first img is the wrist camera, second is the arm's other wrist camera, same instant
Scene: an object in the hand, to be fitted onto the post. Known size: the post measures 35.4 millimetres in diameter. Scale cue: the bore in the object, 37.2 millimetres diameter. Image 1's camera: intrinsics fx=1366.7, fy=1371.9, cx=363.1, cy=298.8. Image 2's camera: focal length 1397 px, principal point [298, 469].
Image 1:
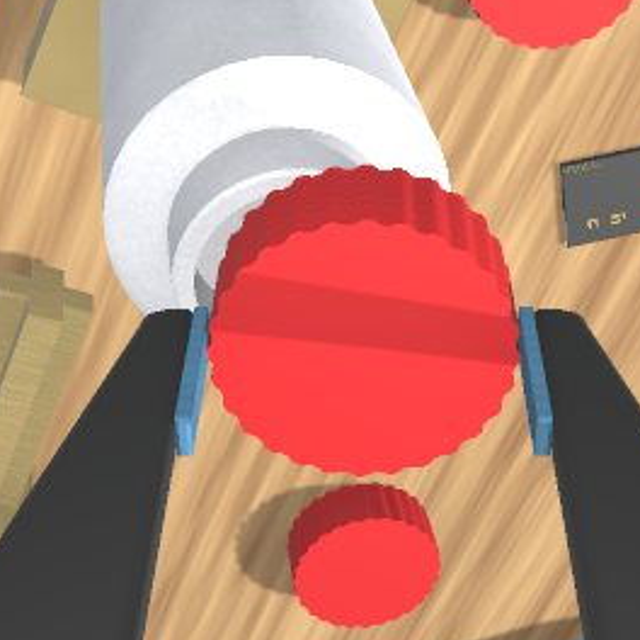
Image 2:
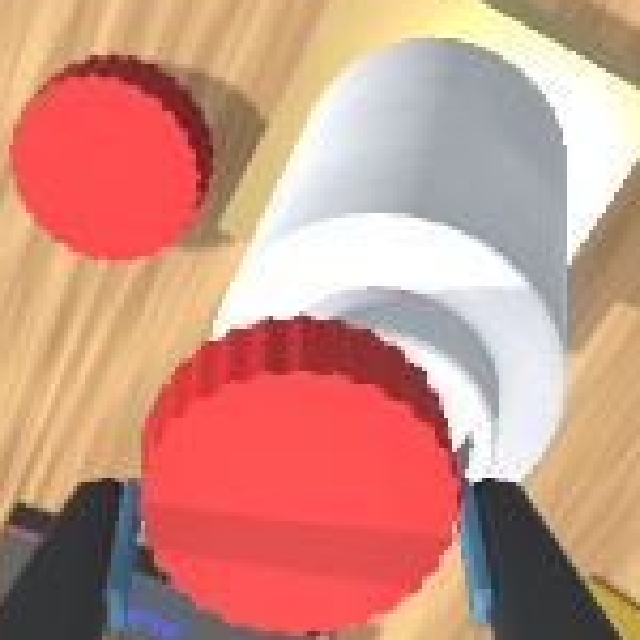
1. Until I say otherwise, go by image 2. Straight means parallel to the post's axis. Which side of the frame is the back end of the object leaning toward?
Right
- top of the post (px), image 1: [293, 279]
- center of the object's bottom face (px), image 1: [363, 295]
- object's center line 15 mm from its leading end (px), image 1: [363, 356]
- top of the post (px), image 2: [370, 441]
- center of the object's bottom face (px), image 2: [298, 449]
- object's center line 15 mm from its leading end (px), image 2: [298, 511]
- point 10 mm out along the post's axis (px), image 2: [361, 480]
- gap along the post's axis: 5 mm
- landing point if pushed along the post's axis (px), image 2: [304, 431]
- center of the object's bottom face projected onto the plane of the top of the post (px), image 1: [358, 277]
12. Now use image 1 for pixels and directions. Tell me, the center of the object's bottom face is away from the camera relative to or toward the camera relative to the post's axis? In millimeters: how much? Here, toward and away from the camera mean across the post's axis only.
away, 3 mm
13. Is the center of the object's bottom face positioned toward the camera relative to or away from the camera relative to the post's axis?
away
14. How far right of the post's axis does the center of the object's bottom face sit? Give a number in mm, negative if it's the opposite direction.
9
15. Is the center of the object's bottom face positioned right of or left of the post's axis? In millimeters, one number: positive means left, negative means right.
-9
